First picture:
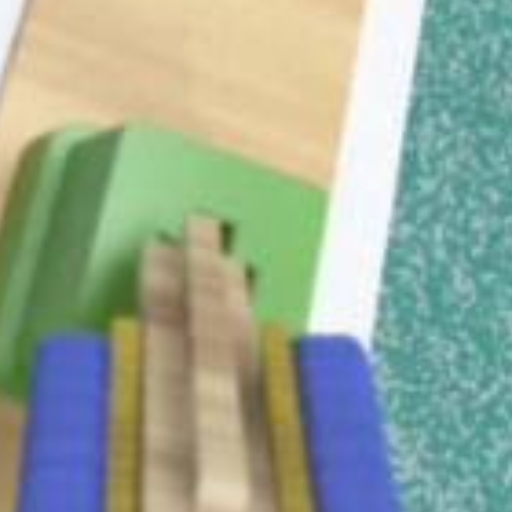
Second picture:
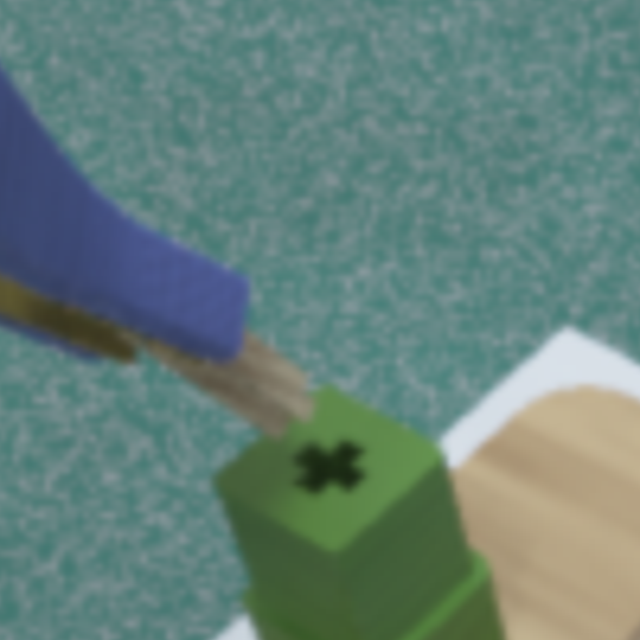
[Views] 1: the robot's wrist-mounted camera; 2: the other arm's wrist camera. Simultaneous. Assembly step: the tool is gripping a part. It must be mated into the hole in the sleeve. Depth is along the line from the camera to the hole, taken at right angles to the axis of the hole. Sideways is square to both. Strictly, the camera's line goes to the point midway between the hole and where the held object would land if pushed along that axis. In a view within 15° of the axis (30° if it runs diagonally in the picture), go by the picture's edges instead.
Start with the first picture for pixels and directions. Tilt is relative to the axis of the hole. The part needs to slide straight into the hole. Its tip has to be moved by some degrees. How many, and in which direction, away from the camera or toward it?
19 degrees, toward the camera.
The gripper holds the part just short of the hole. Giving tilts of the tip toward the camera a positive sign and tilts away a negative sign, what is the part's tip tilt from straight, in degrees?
-19°
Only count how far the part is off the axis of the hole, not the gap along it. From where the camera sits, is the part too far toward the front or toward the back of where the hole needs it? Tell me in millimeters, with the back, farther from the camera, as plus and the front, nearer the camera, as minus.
-3.8 mm
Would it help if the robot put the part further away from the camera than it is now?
Yes
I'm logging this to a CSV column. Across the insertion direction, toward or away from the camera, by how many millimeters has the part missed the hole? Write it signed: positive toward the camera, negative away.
3.8
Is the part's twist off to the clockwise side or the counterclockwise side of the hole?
counterclockwise
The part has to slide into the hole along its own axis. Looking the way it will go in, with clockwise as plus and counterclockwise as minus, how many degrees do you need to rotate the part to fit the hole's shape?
+7°
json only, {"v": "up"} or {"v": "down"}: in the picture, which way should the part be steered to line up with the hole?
{"v": "down"}
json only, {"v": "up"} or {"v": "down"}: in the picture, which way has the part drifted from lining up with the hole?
{"v": "up"}
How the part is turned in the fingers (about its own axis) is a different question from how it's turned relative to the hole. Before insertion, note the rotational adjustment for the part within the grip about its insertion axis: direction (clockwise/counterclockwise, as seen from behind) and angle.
Counterclockwise, 13°
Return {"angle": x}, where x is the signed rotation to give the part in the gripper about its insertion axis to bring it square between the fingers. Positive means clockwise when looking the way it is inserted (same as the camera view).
{"angle": -13}
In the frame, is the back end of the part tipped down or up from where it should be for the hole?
down
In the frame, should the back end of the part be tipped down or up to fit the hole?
up
